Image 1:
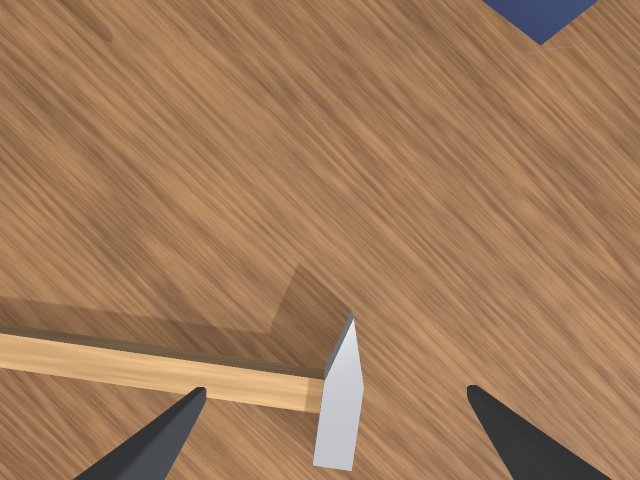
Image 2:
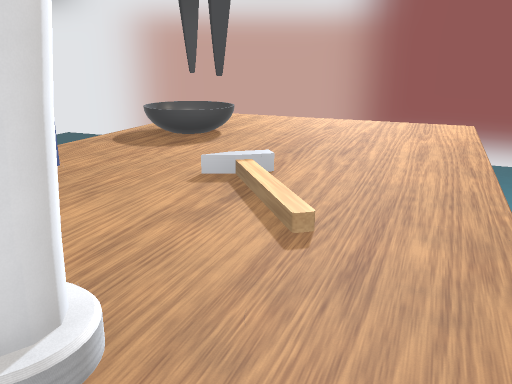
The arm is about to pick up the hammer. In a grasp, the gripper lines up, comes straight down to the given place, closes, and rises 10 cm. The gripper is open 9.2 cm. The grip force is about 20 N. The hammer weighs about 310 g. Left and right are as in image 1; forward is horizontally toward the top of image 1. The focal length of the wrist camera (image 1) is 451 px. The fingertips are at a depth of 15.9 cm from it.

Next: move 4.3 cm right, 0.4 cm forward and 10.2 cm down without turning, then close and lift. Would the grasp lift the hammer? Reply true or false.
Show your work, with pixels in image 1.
Open fingertips: (328, 315) and (489, 313)
Their height above the table: 1.3 cm
Way in: clear.
The fingers overlap it by 0.9 cm from their tips.
They only catch its edge, so the first finger pushes it aside.
Answer: false
